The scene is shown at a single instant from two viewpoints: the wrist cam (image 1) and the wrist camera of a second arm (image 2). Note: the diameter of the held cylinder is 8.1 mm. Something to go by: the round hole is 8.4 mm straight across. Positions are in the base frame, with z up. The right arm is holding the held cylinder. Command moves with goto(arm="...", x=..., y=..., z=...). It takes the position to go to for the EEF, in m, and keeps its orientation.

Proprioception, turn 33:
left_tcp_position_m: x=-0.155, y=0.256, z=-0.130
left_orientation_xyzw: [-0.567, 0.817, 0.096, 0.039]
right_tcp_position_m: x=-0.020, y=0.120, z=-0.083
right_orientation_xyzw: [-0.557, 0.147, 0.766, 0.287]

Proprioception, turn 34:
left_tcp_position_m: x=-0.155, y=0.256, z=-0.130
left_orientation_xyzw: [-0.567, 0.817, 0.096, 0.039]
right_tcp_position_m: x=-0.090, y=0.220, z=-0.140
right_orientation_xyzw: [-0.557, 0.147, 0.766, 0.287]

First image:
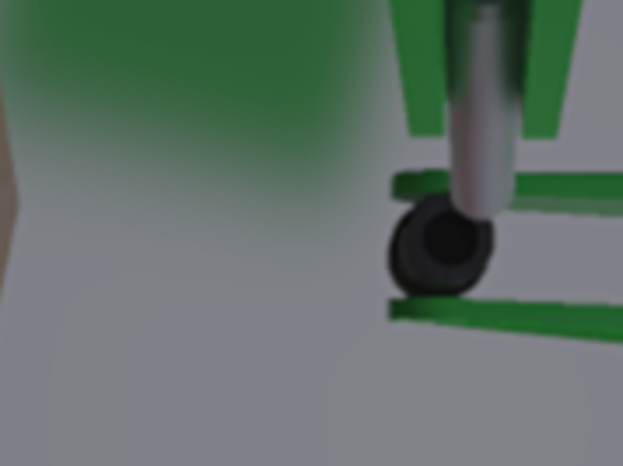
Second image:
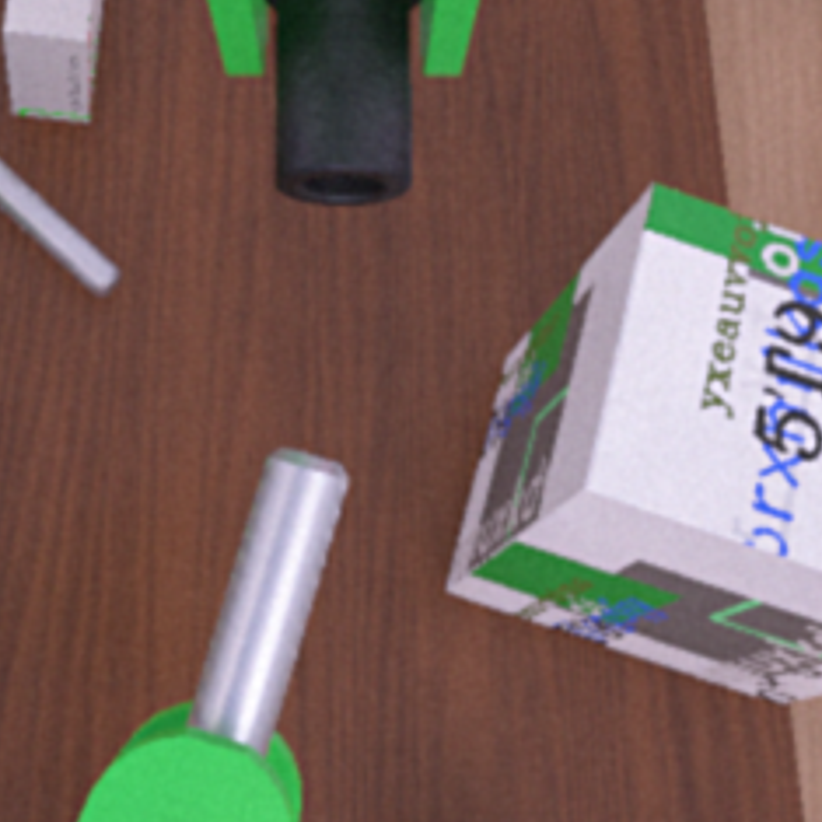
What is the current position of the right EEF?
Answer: x=-0.090, y=0.220, z=-0.140
